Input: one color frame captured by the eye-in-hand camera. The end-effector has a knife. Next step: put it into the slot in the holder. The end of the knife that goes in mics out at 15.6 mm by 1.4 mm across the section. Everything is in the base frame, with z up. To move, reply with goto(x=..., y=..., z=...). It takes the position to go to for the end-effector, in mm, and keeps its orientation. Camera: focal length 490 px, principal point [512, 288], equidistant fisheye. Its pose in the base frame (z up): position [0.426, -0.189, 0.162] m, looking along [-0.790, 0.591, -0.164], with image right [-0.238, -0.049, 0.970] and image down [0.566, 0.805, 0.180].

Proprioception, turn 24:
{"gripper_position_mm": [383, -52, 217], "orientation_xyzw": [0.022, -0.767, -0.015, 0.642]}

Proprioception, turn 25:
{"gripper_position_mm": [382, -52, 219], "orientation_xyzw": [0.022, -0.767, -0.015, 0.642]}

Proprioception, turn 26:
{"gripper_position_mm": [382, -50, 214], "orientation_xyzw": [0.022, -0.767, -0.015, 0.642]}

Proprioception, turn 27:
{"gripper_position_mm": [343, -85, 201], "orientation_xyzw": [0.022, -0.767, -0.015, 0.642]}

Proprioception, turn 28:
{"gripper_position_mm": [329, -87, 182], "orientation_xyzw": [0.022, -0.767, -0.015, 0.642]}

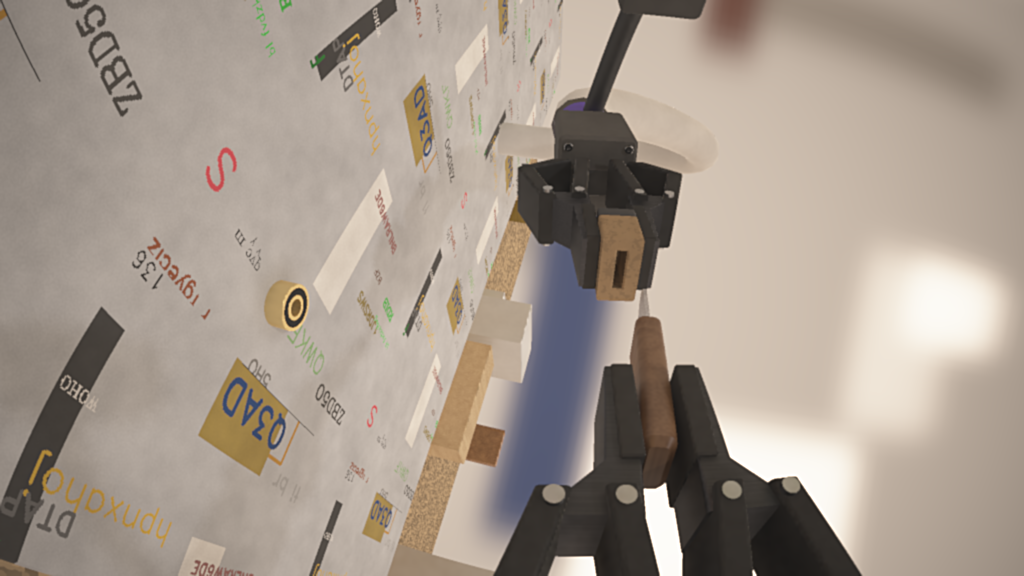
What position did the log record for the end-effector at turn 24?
[383, -52, 217]
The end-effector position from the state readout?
[329, -87, 182]
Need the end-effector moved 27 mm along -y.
goto(x=329, y=-114, z=182)
